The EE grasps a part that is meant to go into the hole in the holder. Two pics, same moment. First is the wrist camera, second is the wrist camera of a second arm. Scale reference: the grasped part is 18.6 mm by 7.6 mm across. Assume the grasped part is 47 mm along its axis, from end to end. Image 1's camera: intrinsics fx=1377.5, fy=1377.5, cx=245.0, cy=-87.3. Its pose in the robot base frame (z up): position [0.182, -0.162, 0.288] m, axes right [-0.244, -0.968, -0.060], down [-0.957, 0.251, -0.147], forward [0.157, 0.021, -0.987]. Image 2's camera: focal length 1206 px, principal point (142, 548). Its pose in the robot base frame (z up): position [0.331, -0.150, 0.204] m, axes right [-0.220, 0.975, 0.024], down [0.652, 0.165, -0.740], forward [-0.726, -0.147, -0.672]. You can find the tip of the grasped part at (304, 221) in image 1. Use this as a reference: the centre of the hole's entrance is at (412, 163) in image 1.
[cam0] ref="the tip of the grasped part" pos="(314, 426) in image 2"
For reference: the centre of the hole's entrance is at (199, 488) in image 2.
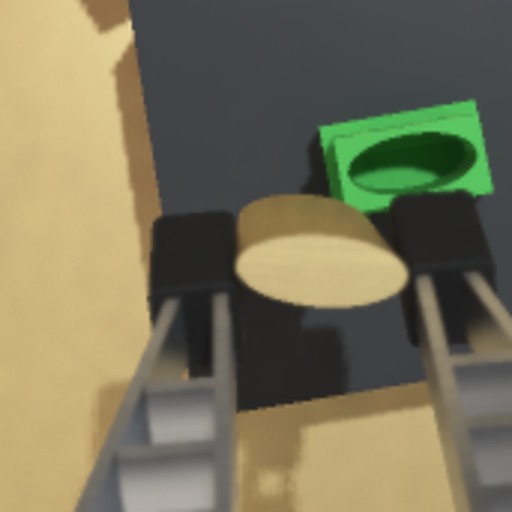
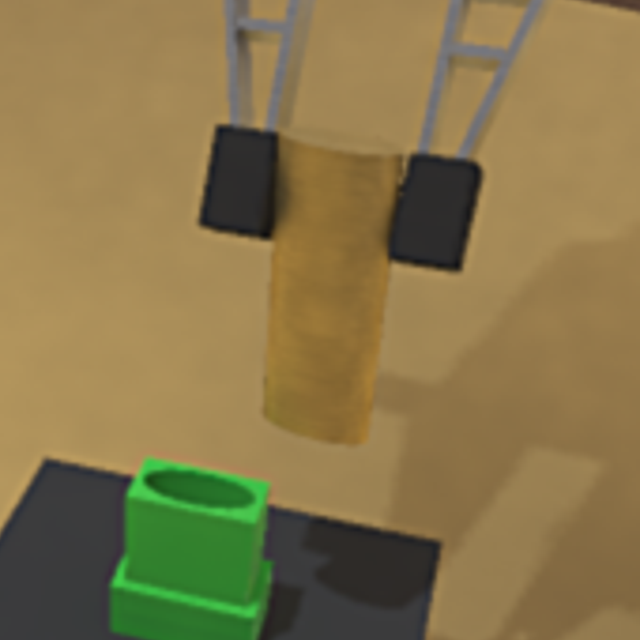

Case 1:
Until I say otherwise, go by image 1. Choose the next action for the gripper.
Tilt the part's tail end 3 deg to the left and 2 deg toward the top of the picture, pivoting on its tip. Turn it 13 deg anticlockwise, as seen from its tail end. Shift the part 16.4 mm to the right and 7.7 mm toward the top of the picture. Then slide it straight in.

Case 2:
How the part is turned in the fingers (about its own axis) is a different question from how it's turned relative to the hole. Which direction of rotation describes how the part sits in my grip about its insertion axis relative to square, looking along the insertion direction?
Clockwise

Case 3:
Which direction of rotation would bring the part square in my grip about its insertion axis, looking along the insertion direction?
Counterclockwise
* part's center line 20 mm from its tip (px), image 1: (310, 239)
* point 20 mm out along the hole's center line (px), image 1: (421, 168)
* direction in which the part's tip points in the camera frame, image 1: [0.00, 0.11, 0.99]
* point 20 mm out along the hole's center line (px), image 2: (205, 392)
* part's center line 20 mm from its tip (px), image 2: (324, 316)
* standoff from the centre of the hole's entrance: 14.2 mm
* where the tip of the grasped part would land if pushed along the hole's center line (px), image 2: (304, 492)
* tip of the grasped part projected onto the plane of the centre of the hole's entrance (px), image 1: (305, 214)

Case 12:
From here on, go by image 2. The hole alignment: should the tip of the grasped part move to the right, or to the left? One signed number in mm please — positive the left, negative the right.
18.0

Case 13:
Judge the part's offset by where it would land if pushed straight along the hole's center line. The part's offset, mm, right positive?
18.0 mm
